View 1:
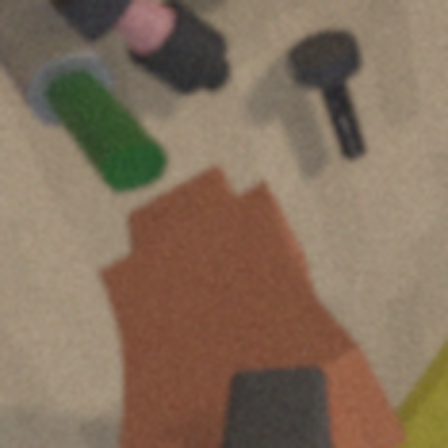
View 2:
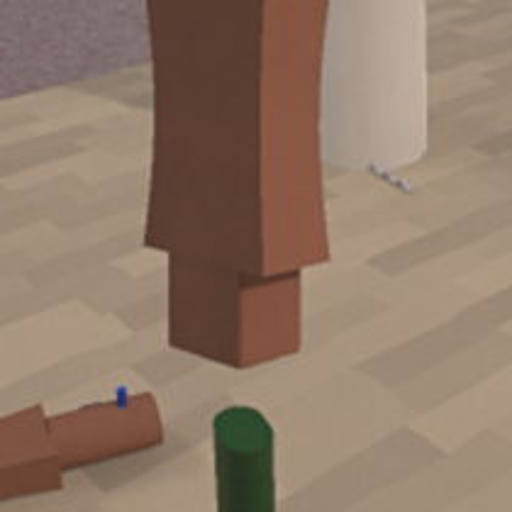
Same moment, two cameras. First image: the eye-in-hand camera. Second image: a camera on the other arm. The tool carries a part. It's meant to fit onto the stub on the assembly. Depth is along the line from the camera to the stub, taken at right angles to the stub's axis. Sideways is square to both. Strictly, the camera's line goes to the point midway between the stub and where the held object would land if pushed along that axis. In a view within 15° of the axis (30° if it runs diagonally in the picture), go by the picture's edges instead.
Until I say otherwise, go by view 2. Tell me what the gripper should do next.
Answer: Swing the part's tail end 2.2° to the left and 17.4° toward the viewer, pivoting on its leading end. Turn it 19.4° clockwise, as seen from its tail end. Move the part 1.0 mm to the right and 2.9 mm away from the viewer. Then slide it straight on.
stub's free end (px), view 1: [135, 167]
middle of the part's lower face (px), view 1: [190, 221]
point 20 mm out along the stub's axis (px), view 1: [180, 221]
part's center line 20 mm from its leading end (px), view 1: [208, 279]
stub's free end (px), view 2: [243, 428]
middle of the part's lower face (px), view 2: [234, 348]
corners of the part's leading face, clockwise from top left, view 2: [165, 345], [228, 328], [303, 351], [239, 371]
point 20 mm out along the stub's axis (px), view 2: [239, 326]
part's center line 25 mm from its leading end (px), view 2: [234, 187]
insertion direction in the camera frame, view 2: [0.00, 0.89, 0.46]
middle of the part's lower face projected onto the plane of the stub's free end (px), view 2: [237, 440]
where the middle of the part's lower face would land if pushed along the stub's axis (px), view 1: [149, 174]
